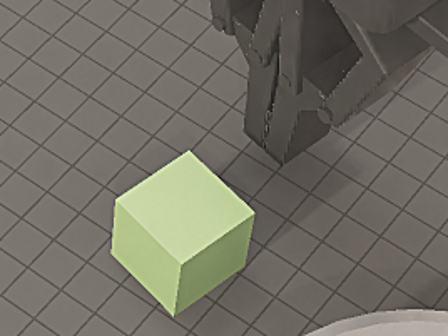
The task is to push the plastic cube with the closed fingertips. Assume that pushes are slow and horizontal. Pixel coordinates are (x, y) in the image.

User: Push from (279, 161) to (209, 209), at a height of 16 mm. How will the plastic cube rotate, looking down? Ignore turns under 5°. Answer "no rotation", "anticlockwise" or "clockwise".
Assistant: no rotation
